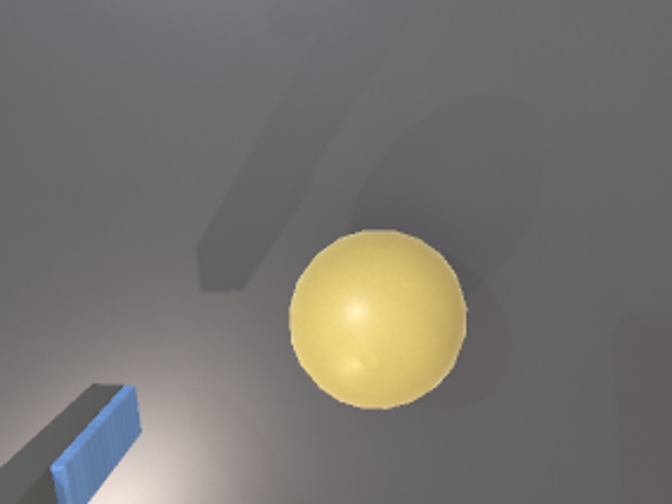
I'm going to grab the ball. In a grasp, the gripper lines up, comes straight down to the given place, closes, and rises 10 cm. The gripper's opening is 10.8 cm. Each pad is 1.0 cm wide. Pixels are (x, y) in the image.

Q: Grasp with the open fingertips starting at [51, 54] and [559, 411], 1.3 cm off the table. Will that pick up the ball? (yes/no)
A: yes
